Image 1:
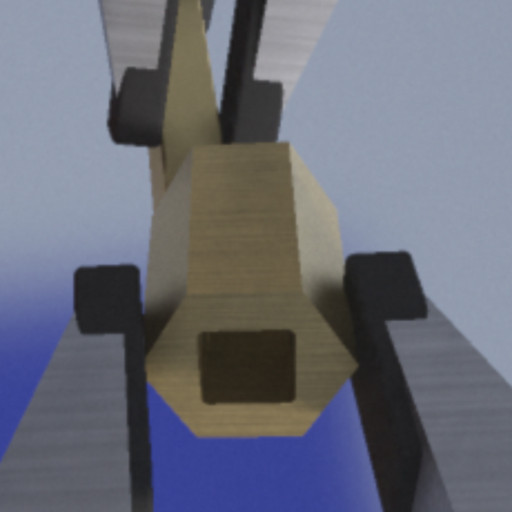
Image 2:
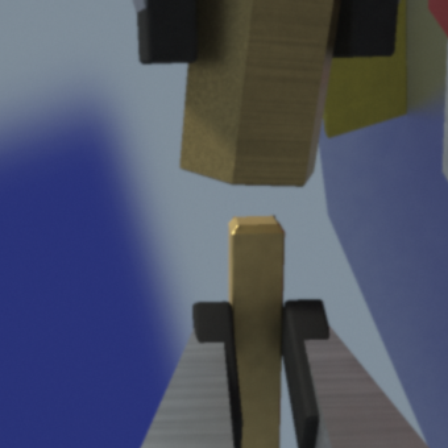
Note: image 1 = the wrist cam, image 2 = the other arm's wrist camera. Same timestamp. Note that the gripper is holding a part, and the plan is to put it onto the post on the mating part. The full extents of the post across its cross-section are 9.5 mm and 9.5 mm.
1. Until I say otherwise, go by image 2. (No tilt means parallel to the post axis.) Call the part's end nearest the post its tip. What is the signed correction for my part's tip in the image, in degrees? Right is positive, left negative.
6.6°

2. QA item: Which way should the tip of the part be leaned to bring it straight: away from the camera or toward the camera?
The tip should be leaned 3.1° toward the camera.

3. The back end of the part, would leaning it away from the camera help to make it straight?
Yes

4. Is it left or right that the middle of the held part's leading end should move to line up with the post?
right

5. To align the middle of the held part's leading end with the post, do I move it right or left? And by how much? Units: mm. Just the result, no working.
right, 1 mm

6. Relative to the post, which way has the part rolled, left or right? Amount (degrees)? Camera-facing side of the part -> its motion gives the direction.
right, 13.1°

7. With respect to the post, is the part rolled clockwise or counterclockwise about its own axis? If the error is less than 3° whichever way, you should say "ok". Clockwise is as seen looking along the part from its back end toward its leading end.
counterclockwise
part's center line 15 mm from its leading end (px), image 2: [260, 71]
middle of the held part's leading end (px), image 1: [243, 211]
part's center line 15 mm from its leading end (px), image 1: [245, 285]

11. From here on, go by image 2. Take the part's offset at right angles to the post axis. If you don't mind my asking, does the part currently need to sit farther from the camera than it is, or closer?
farther

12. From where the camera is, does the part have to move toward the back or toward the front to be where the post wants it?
back
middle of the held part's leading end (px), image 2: [248, 171]
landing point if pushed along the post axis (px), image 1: [234, 160]
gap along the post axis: 11 mm
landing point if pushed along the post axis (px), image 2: [247, 238]
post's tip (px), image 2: [255, 220]
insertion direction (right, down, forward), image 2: [0.03, 0.94, 0.35]
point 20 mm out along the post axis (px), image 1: [208, 339]
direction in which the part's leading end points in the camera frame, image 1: [0.09, -0.59, 0.80]
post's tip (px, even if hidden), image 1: [195, 237]
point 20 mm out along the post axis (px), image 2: [257, 105]

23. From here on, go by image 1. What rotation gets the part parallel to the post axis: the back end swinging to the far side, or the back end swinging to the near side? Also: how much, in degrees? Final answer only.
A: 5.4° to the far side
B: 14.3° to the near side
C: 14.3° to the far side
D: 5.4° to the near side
A

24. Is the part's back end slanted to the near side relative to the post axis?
yes
